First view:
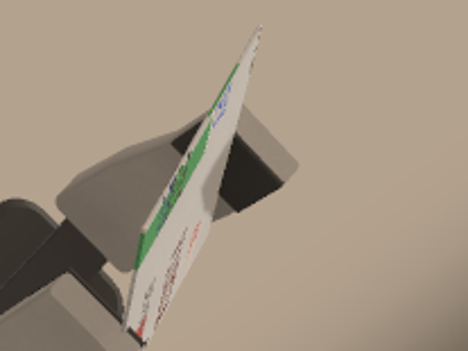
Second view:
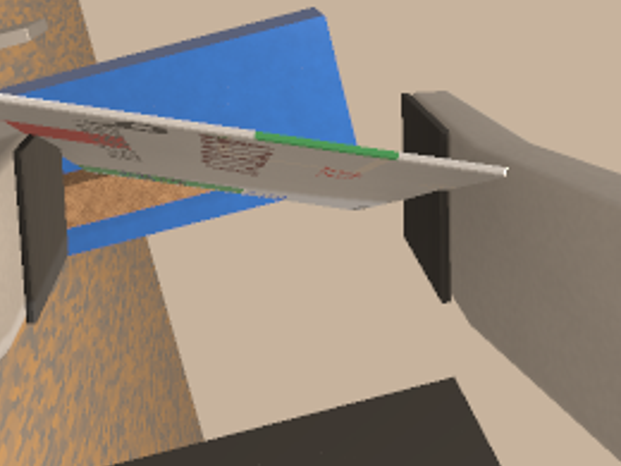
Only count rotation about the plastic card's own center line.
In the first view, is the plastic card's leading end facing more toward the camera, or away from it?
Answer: Toward
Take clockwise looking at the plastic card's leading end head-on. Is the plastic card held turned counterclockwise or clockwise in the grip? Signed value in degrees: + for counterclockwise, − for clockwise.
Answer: 11
